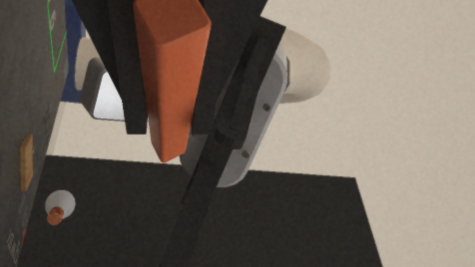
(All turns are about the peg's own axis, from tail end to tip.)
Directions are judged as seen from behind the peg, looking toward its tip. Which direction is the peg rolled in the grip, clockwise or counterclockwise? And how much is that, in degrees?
27° counterclockwise
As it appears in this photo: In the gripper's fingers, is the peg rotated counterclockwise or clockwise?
Counterclockwise
